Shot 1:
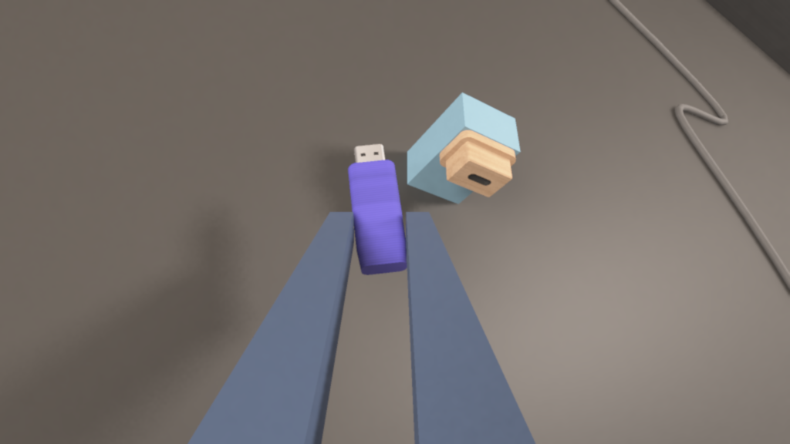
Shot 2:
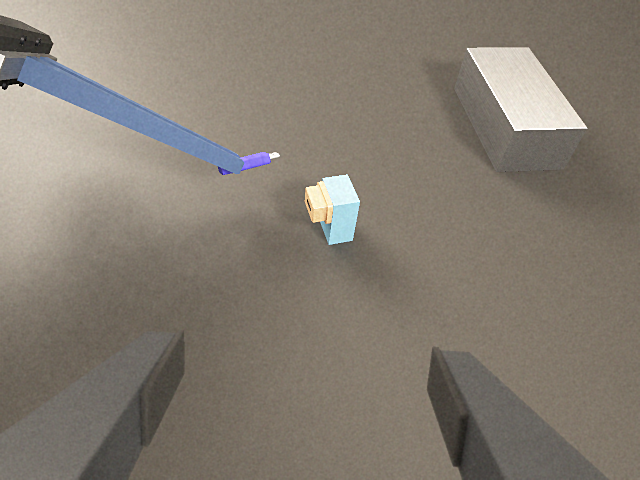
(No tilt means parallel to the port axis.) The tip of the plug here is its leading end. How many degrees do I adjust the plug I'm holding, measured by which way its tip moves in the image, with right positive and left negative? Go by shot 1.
8°
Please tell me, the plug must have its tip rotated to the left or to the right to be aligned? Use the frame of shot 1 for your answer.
To the right.
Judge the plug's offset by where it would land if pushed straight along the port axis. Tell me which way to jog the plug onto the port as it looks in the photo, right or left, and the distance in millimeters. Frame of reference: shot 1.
Right, 33.5 millimeters
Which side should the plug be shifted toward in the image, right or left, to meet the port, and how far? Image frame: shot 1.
Right, 33.5 mm
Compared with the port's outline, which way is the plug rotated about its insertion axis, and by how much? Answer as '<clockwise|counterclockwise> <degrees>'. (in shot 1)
counterclockwise 31
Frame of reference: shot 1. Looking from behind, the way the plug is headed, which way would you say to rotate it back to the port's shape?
Clockwise.
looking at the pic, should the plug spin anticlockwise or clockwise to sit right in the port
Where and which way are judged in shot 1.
clockwise
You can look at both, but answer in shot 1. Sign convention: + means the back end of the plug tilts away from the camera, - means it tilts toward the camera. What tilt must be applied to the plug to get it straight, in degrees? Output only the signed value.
-6
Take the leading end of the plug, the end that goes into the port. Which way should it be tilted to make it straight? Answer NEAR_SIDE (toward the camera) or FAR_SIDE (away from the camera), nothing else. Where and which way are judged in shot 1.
FAR_SIDE
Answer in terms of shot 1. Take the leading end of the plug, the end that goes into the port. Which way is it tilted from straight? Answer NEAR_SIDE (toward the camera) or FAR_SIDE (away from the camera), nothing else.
NEAR_SIDE
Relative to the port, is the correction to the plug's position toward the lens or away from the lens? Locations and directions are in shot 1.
Away from the lens
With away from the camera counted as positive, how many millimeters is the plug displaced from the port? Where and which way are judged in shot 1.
-27.8 mm
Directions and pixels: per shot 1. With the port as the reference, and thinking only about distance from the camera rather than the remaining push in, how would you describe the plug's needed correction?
Further from the camera
